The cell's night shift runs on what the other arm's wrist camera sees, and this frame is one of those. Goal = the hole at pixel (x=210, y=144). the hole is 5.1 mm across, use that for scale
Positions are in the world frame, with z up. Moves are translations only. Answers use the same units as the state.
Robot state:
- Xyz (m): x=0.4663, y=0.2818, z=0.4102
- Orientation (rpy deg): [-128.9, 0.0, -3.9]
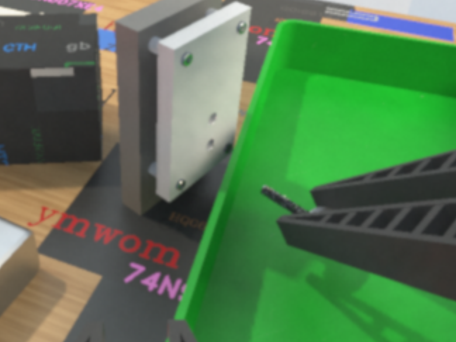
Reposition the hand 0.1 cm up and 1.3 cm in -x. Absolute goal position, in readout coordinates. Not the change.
x=0.4533, y=0.2818, z=0.4112

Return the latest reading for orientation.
[-128.9, 0.0, -3.9]
